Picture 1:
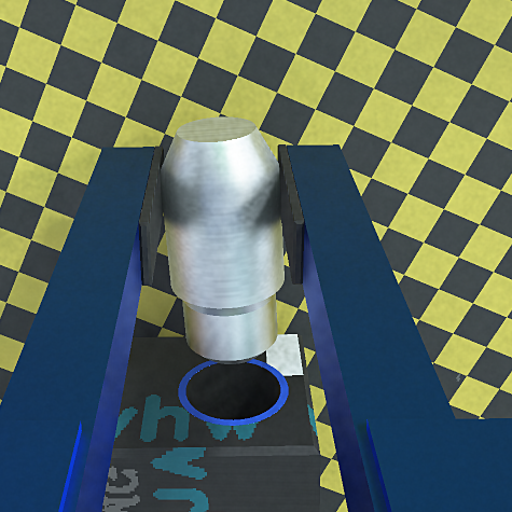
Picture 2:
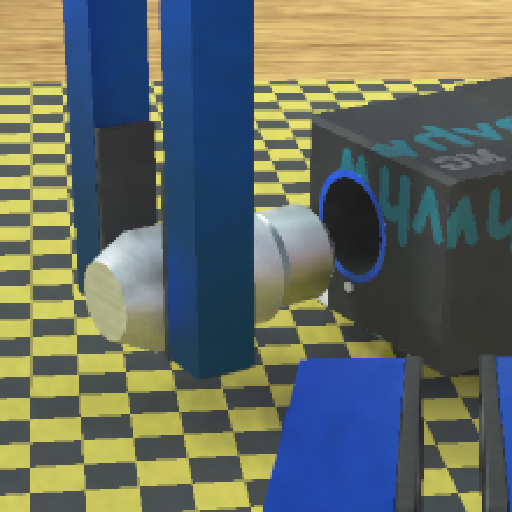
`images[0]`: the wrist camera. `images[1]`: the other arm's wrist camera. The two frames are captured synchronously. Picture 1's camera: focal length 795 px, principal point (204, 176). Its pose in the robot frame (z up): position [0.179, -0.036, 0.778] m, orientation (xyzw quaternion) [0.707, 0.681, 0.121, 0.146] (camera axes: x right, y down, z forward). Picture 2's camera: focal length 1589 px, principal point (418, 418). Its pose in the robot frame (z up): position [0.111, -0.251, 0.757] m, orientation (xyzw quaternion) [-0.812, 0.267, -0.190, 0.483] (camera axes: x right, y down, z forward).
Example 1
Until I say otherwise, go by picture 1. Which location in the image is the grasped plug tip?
(232, 345)

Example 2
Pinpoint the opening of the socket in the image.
(233, 389)

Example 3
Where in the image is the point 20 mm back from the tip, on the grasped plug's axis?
(225, 248)

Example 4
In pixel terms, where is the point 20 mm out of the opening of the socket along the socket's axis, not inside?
(229, 294)

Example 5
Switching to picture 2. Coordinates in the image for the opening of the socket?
(351, 226)

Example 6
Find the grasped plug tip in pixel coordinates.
(315, 248)

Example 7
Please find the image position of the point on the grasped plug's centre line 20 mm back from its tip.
(220, 272)

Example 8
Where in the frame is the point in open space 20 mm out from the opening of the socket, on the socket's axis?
(256, 247)

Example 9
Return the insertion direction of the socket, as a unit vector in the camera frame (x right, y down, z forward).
[0.79, -0.25, 0.57]

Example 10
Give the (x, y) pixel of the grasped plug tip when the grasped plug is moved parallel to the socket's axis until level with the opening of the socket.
(350, 240)

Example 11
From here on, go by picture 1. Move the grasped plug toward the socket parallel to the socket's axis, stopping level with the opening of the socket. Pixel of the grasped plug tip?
(233, 380)

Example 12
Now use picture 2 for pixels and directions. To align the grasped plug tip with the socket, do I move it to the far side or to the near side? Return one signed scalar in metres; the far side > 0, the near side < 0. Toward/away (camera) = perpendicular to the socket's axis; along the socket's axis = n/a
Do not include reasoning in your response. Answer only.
-0.0013

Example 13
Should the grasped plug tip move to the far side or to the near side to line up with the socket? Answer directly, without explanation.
near side

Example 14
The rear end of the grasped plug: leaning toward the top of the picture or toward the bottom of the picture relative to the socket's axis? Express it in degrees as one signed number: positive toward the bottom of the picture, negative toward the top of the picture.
1

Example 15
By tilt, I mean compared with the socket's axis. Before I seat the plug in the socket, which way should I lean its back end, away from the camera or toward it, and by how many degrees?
Away from the camera, by 2 degrees.

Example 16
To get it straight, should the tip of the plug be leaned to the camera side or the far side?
Lean it 2° to the camera side.

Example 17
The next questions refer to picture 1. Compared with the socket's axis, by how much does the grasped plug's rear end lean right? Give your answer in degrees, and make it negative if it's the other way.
-2

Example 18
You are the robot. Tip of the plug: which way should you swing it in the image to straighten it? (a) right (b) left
b
